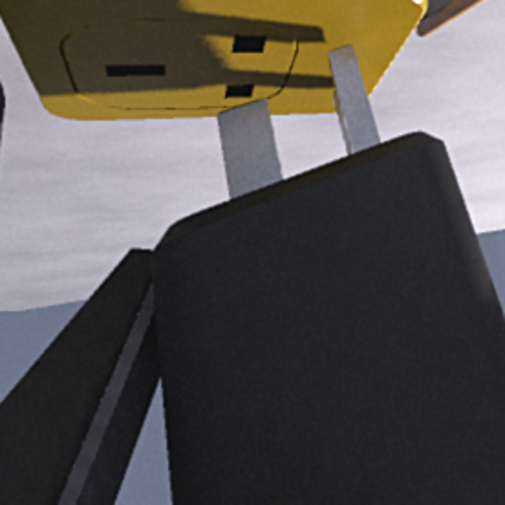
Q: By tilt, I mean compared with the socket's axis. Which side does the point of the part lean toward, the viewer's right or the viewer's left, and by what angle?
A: The viewer's left, 14°

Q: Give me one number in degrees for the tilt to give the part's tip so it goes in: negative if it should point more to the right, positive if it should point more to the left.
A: -14°

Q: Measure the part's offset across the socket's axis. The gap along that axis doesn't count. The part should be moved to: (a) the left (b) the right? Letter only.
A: a

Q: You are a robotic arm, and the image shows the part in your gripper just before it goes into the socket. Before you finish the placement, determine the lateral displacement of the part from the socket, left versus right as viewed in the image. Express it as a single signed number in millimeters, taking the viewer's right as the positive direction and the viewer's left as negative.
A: +16.9 mm

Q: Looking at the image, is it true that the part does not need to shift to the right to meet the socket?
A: Yes
